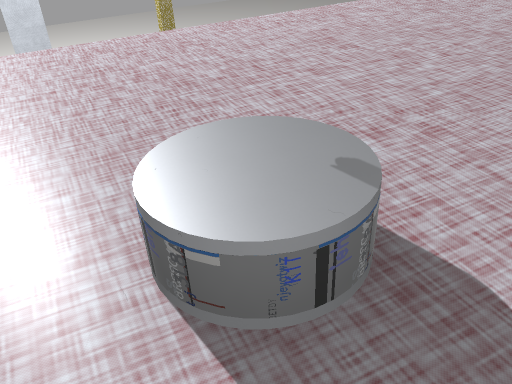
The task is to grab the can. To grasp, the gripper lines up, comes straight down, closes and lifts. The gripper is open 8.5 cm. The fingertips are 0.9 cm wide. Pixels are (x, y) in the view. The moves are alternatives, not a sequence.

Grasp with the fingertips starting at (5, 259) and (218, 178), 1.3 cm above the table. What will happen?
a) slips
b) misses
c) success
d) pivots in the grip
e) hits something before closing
e

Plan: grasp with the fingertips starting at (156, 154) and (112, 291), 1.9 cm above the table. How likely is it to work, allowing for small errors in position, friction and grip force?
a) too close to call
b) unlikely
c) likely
b

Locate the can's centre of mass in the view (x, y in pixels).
(258, 206)

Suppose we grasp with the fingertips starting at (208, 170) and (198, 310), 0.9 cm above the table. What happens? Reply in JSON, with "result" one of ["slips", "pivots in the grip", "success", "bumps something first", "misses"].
{"result": "success"}
